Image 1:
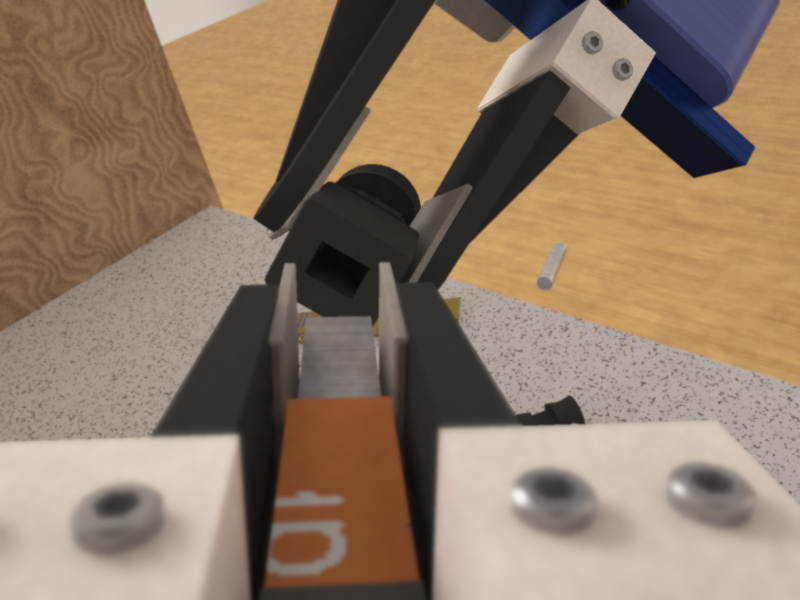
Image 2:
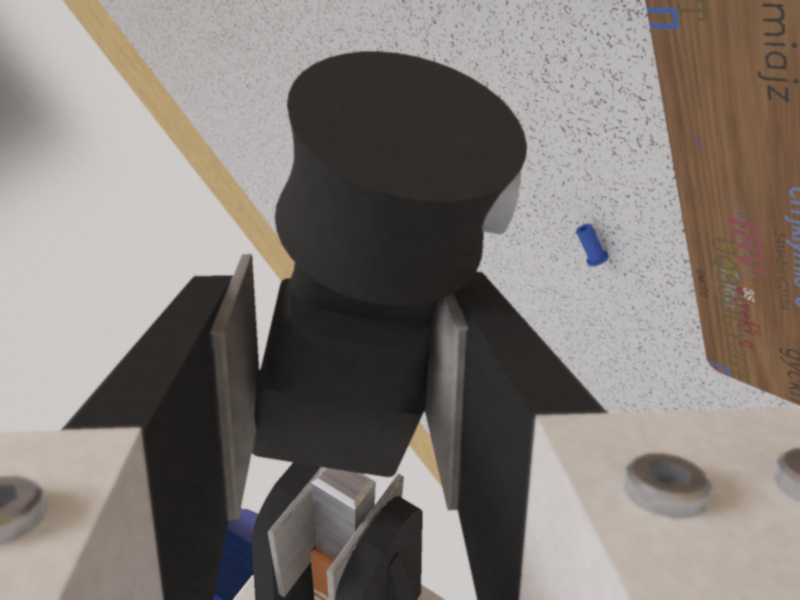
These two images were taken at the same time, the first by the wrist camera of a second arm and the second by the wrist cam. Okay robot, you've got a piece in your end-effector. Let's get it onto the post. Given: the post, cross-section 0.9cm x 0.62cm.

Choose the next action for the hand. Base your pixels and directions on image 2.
Swing the piece's rear end 9 deg to the left and 5 deg further from the camera, pivoting on its leading end. Turn it 29 deg clockwise, as seen from its rear end. Move the piece 1.6 mm to the right and 2.0 mm further from the camera. Then slide it straight on.

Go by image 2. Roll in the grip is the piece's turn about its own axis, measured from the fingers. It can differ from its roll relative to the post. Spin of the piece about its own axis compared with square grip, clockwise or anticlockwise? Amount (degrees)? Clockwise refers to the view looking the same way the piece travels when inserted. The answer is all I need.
Clockwise, 8 deg
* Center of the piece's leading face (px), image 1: [337, 270]
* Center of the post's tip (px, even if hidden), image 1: [338, 334]
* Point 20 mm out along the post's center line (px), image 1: [338, 288]
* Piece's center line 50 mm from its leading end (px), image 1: [374, 211]
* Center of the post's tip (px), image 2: [343, 479]
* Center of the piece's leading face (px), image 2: [331, 412]
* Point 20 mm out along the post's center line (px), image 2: [342, 409]
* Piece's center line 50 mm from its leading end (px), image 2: [405, 136]
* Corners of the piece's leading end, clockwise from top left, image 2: [271, 351], [403, 374], [395, 480], [248, 456]
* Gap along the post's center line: 22.0 mm
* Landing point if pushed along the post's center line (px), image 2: [333, 490]
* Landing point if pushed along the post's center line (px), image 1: [337, 318]

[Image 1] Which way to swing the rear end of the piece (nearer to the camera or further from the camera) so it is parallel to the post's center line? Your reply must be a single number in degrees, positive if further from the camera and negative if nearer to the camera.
-1

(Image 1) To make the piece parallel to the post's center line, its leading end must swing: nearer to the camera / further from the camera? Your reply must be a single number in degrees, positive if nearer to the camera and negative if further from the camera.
-1
